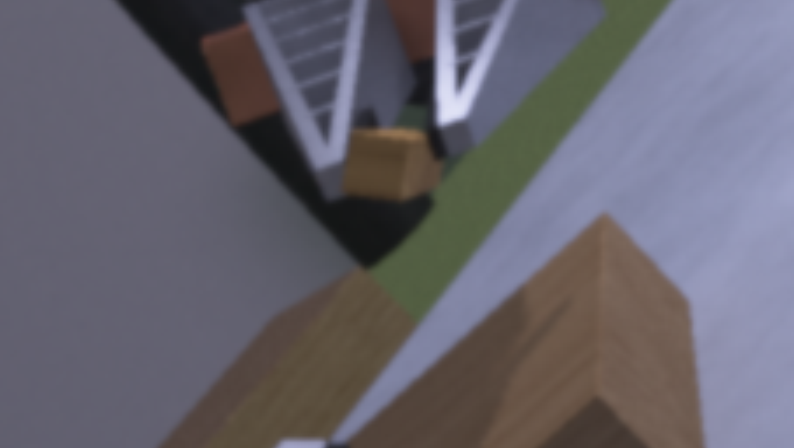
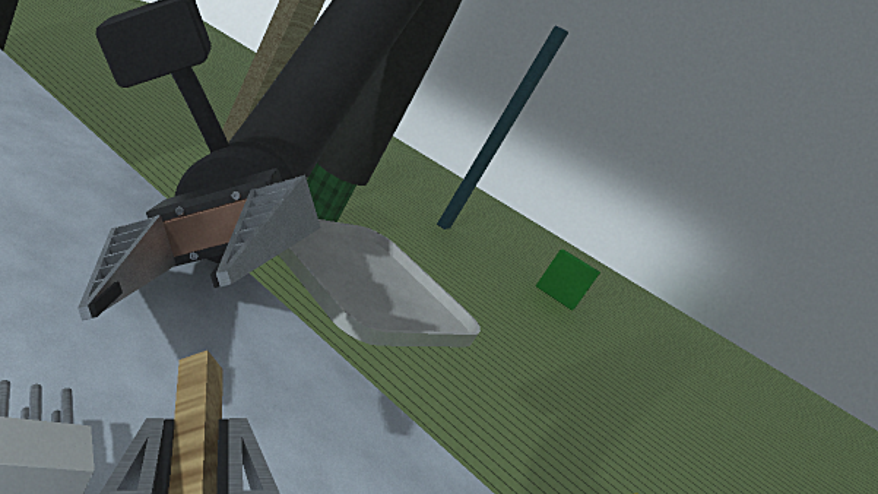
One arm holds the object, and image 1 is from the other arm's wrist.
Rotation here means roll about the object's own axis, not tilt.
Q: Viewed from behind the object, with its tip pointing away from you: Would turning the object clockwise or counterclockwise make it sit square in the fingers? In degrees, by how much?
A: clockwise, 27°

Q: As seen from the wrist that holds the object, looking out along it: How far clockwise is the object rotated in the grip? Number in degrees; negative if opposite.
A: -27
